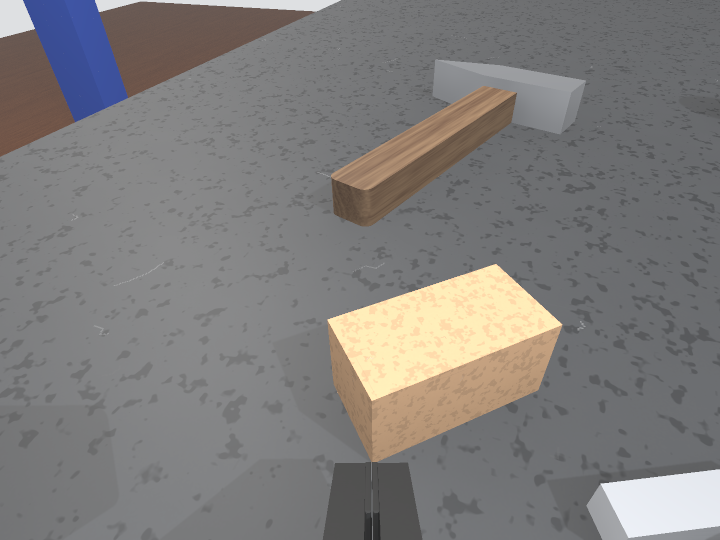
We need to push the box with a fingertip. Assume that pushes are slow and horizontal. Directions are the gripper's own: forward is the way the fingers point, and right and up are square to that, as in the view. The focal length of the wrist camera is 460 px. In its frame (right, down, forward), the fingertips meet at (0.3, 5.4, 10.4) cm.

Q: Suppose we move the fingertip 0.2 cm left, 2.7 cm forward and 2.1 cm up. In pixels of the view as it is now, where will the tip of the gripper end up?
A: (362, 381)

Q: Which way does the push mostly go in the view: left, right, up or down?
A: up

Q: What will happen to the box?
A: It slides, and turns clockwise by about 15° (seen from above).
